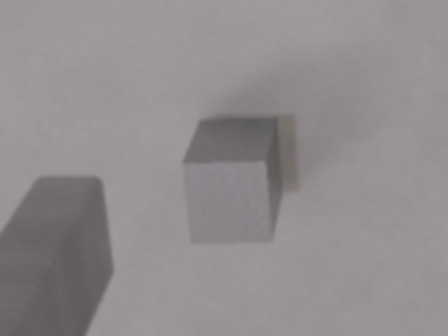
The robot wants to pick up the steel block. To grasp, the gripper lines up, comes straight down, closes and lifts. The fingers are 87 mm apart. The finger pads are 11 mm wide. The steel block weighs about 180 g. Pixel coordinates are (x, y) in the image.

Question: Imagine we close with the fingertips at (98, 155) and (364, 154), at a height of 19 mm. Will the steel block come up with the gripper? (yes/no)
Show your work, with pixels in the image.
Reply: Way in: clear.
The fingers overlap it by 9 mm from their tips.
Width at the pads: 26 mm
Once gripped, the pads press on it head-on.
Weight: about 180 g
Center of mass: (235, 179), 13 mm horizontally from the middle of where it's gripped
The pads can hold that.
Answer: yes
